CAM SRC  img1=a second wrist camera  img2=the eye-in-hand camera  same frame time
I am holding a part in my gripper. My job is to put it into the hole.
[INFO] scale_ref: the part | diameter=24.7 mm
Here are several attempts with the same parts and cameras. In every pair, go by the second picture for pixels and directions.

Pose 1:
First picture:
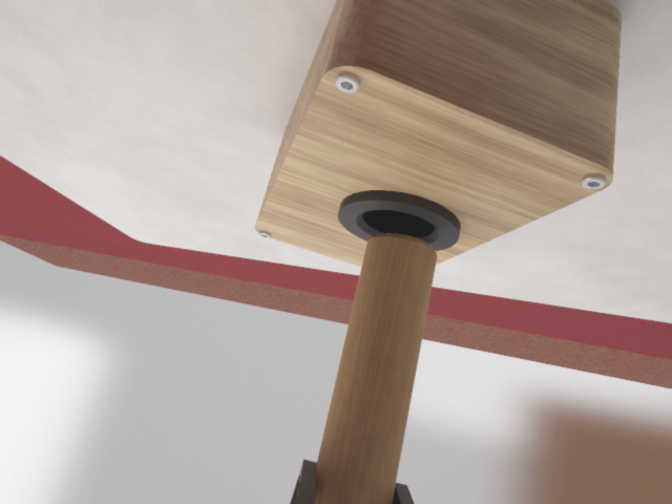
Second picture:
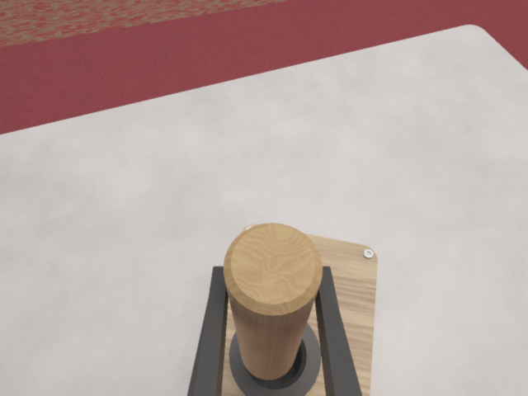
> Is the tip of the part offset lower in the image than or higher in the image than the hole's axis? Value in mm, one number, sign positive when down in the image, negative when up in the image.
-0.6
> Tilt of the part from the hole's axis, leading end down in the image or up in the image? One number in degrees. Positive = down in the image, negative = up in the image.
2
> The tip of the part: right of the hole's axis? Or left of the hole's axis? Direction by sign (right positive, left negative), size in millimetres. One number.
-3.2
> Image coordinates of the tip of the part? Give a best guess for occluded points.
(268, 350)

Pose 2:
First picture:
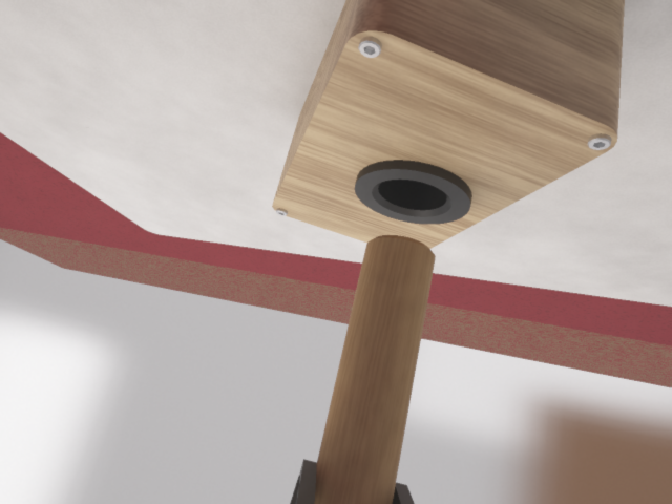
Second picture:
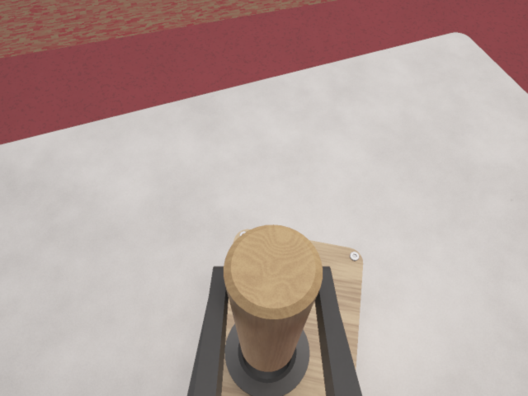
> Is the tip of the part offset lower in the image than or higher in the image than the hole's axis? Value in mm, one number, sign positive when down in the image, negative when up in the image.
0.0
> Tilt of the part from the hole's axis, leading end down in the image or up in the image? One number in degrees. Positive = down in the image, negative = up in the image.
0
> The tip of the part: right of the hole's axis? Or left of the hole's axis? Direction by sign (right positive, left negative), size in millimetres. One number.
0.0
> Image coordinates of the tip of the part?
(267, 343)

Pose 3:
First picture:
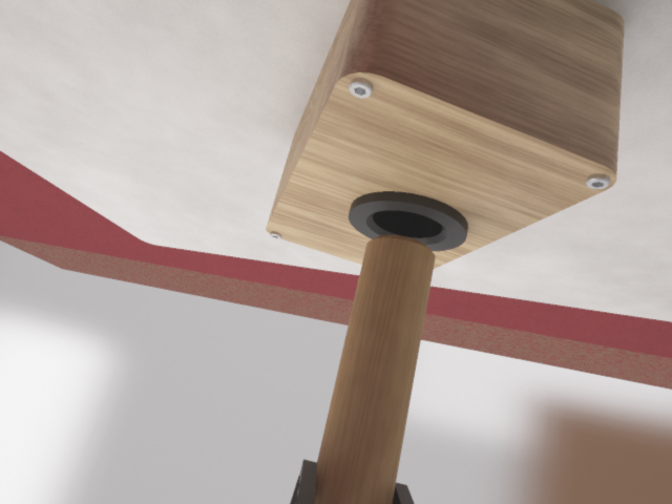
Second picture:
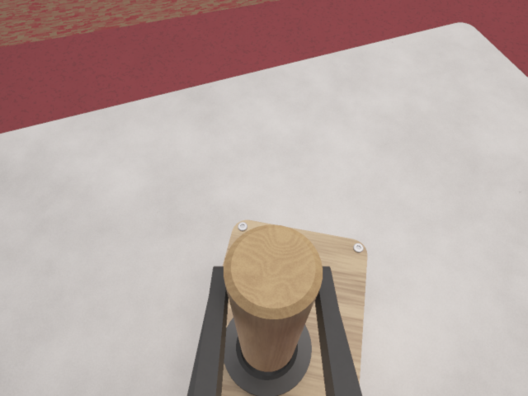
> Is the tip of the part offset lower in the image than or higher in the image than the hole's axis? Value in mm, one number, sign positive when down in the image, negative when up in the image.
0.0
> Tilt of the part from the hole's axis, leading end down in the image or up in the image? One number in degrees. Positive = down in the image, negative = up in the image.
0
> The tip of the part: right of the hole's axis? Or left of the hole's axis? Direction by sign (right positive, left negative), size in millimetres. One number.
0.3
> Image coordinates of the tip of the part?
(267, 343)

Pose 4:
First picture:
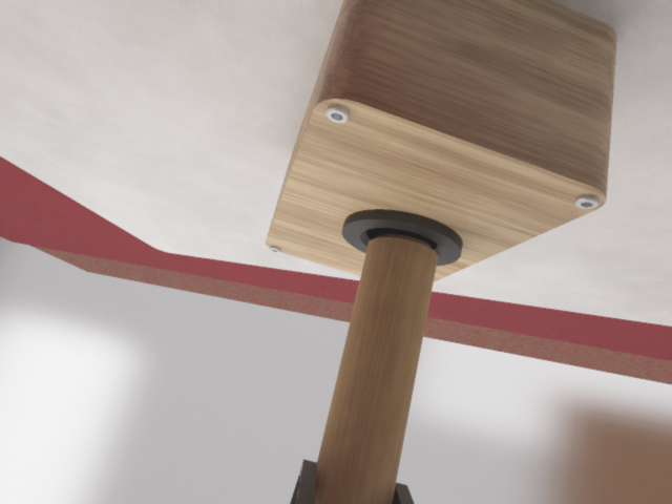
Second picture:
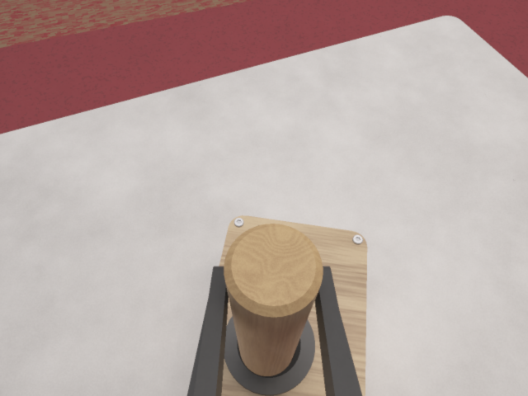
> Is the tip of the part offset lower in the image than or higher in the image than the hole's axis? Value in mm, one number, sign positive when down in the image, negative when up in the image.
2.1
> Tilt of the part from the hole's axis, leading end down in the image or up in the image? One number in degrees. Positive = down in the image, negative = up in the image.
1
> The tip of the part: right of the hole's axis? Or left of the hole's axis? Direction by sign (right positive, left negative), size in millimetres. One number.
-1.1
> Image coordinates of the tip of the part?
(266, 347)
